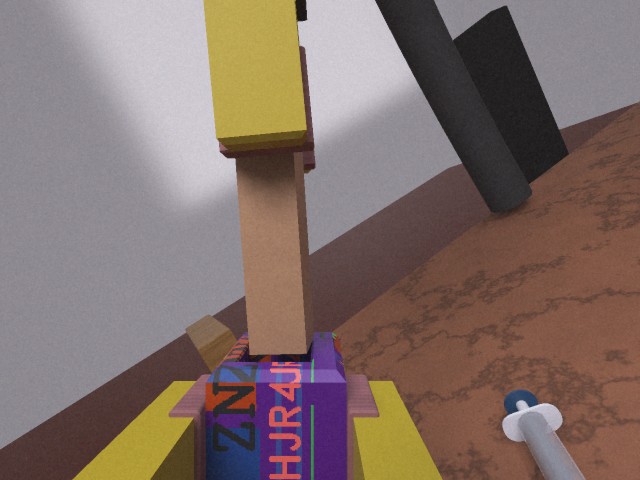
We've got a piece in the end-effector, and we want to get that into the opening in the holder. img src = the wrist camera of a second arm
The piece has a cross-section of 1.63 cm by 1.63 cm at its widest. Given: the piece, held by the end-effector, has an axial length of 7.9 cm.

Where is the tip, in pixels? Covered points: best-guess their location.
(284,345)

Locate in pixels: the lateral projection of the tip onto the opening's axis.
(278,346)

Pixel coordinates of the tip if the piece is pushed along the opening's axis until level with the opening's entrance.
(284,349)

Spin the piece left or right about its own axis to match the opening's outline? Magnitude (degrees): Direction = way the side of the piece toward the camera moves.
right, 7 degrees

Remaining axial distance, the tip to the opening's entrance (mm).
1.2 mm

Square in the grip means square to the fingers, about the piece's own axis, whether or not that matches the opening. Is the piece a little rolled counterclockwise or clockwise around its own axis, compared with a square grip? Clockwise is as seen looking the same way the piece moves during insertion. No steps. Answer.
clockwise

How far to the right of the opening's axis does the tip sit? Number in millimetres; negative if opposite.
1.8

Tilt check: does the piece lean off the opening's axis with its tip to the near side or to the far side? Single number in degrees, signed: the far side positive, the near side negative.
2

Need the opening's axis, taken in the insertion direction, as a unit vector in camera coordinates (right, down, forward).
[0.00, 1.00, 0.02]

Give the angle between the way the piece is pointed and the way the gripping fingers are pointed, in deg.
4 degrees

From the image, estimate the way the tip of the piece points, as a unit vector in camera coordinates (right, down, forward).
[0.06, 1.00, 0.05]

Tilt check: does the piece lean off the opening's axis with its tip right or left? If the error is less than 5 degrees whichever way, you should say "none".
none

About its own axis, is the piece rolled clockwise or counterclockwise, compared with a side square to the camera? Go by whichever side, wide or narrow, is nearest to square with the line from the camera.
clockwise

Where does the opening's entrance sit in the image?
(278,350)
